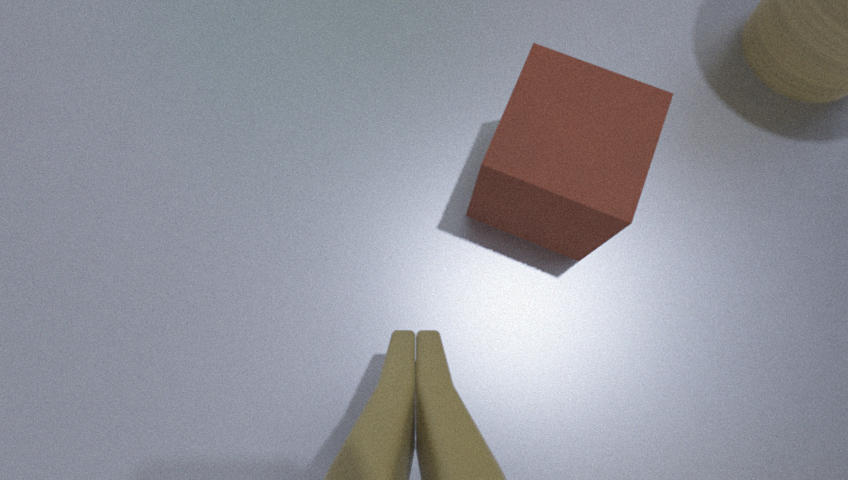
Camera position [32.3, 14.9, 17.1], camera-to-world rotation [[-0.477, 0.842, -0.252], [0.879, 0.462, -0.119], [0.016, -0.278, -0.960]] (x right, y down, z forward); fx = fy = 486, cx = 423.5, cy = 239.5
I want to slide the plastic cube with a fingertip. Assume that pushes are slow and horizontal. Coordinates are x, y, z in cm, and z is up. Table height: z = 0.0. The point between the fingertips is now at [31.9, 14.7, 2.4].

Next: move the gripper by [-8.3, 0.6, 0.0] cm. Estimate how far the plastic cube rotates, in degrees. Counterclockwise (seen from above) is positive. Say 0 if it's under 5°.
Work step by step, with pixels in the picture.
The push goes from [415, 363] to [548, 148].
In the picture, it goes mostly up.
The center of mass is at [558, 161].
The push's line passes left of the center of mass.
Pushing up, left of the center of mass, turns it clockwise.
Answer: -22

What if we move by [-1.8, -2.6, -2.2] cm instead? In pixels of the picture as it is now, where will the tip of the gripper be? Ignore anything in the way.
[375, 282]

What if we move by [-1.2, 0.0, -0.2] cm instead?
[434, 328]
